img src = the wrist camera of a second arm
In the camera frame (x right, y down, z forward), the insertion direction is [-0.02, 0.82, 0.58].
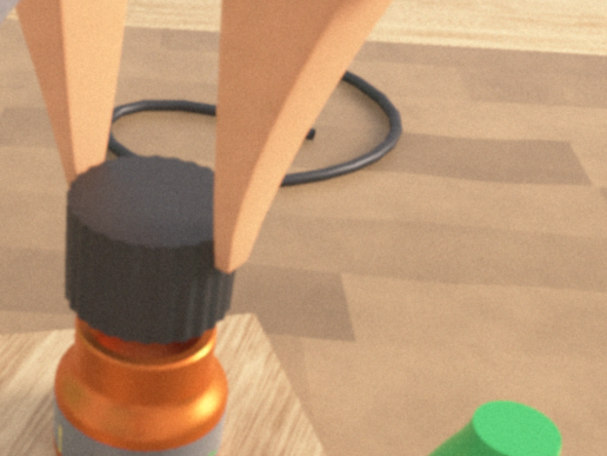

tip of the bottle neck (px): [146, 321]
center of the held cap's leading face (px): [147, 291]
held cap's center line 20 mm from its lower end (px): [152, 231]
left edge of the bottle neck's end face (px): [78, 315]
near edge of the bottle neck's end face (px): [142, 365]
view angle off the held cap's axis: 54 degrees
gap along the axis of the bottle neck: 0.0109 m
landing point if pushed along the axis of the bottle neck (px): [145, 322]
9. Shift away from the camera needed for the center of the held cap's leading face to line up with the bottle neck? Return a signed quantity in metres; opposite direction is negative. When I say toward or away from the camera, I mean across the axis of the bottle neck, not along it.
0.0005
